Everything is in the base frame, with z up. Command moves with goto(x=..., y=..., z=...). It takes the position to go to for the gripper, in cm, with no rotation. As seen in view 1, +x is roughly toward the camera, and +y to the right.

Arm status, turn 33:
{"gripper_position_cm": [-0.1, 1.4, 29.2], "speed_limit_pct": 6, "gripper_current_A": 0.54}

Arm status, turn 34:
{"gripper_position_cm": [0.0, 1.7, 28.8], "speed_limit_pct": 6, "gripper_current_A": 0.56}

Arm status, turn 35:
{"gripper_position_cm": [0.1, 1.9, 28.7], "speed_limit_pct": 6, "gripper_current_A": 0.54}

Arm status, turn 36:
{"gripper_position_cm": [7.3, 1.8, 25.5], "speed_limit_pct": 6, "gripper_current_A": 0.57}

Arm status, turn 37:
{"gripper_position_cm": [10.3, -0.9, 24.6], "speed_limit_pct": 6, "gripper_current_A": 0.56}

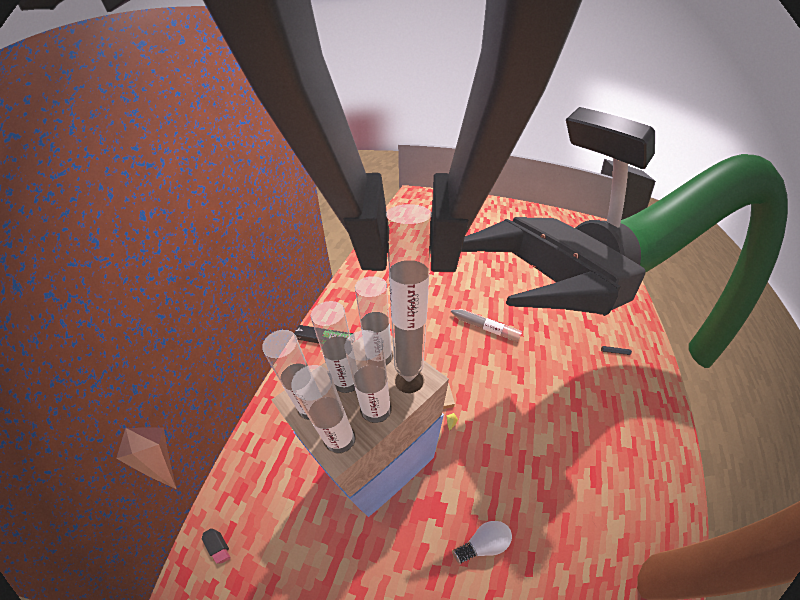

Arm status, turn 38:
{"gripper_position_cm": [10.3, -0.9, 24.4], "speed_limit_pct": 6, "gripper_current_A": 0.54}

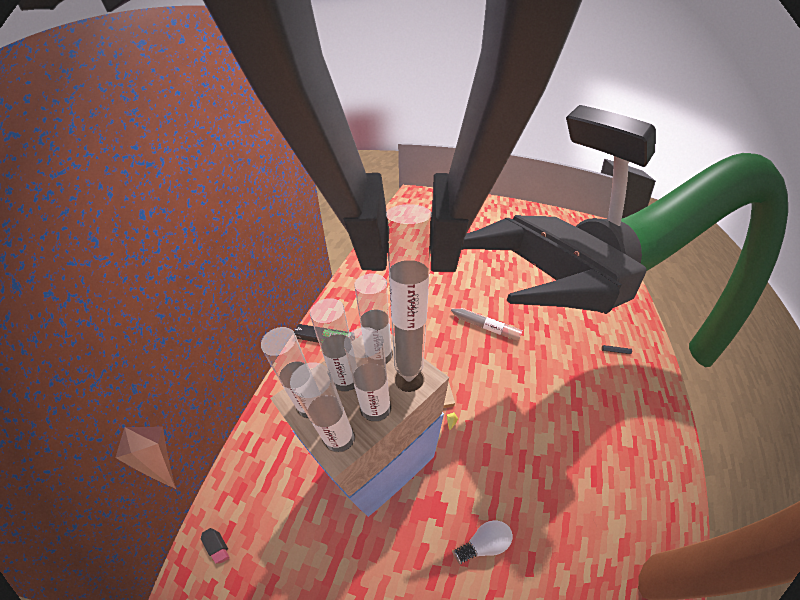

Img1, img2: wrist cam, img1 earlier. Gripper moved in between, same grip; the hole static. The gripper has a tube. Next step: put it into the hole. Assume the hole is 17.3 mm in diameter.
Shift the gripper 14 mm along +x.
goto(x=11.7, y=-0.9, z=24.4)
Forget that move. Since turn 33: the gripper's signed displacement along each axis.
[10.4, -2.3, -4.8]
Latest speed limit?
6%
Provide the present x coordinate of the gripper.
10.3 cm
